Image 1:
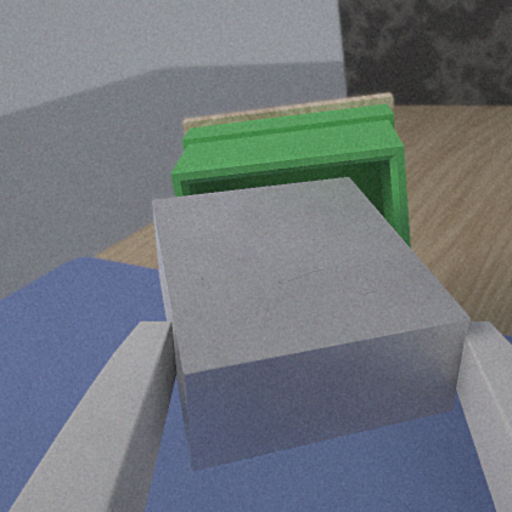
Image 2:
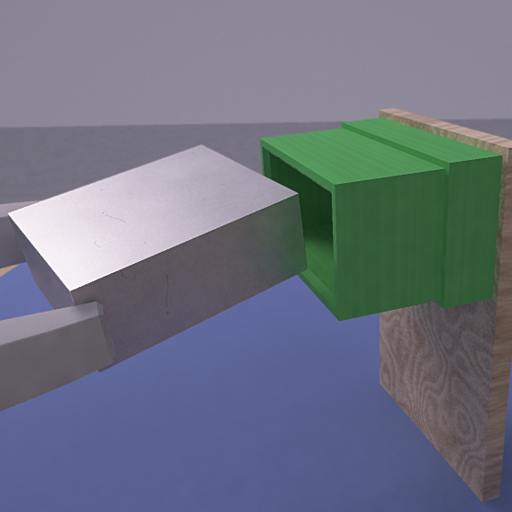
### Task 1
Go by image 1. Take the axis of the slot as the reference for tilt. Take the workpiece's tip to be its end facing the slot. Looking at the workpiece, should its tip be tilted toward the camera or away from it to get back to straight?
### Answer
away
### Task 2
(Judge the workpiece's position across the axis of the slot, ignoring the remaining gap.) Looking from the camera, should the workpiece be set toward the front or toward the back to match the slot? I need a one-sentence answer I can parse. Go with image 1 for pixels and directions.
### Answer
It should be set toward the back.
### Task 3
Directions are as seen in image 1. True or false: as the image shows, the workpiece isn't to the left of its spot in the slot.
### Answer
False
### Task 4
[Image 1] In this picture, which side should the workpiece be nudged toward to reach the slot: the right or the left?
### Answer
It should be nudged toward the right.
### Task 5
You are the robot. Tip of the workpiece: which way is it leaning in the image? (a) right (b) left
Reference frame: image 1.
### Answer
b
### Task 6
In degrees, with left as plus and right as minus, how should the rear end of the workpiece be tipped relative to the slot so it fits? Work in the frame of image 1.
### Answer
+17°
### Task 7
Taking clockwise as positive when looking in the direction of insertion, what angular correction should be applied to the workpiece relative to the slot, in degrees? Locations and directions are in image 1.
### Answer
-7°
